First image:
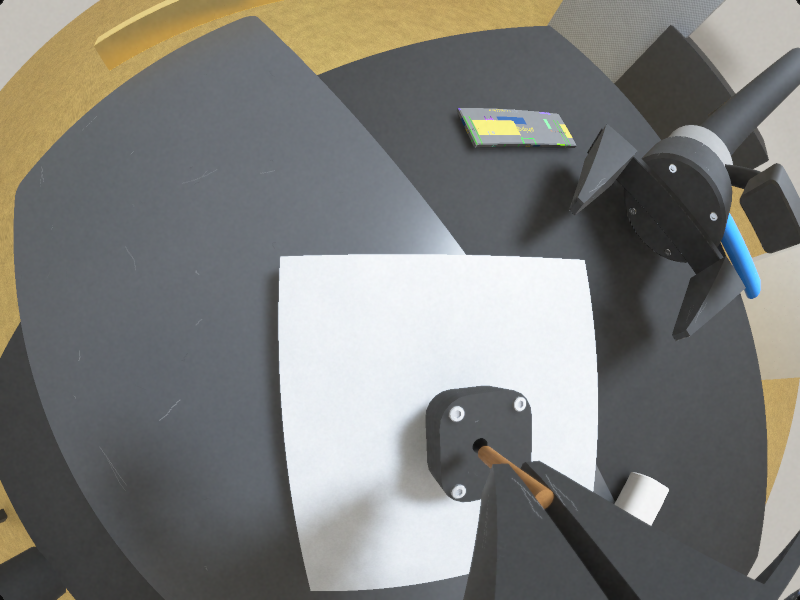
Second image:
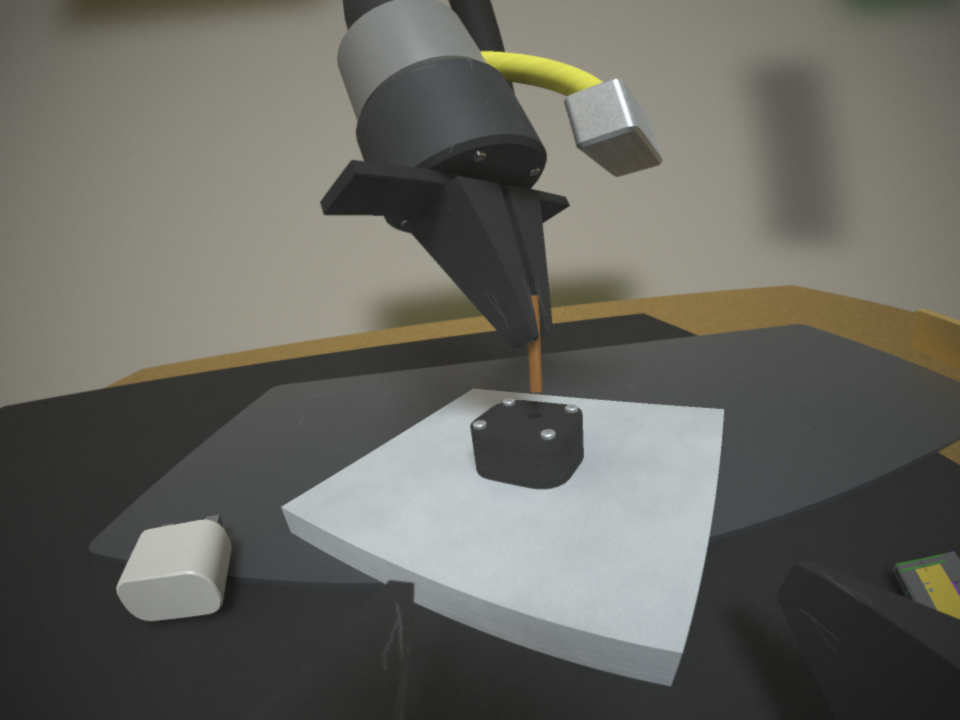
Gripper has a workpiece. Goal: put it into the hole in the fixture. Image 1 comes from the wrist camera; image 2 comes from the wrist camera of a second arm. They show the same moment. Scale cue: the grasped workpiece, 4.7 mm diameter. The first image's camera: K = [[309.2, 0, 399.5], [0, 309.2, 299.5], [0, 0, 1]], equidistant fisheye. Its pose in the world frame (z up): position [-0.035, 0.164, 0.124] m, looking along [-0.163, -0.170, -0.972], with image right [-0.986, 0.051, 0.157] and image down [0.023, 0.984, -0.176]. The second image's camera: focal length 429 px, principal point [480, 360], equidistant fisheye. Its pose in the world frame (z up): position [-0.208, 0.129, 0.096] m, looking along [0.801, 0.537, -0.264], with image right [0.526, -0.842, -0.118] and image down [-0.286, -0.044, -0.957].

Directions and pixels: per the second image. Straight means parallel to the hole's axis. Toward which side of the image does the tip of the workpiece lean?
Left
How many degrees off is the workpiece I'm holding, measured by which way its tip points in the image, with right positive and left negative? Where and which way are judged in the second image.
-3°
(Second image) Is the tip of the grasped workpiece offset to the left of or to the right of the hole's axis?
right
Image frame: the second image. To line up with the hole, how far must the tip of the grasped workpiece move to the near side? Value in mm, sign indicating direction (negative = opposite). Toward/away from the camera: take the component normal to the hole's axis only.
1.8
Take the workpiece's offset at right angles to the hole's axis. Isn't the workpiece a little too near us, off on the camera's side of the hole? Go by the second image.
No
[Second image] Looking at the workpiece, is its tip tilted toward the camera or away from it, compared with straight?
toward
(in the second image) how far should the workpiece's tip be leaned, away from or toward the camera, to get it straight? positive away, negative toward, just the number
+4°
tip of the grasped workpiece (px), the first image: [485, 453]
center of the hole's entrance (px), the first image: [480, 445]
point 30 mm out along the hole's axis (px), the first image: [528, 475]
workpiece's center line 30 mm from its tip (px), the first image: [531, 490]
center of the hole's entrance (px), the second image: [533, 415]
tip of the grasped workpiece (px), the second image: [536, 390]
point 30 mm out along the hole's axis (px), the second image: [527, 338]
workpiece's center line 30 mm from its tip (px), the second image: [532, 311]
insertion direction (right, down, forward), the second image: [0.12, 0.96, 0.26]
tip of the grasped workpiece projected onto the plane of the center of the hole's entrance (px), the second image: [537, 413]
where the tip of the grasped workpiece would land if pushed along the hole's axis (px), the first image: [473, 445]
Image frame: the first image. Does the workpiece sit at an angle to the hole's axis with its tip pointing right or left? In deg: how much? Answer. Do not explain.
right, 5°
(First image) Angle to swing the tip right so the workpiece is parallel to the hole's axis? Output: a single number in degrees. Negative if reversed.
-5
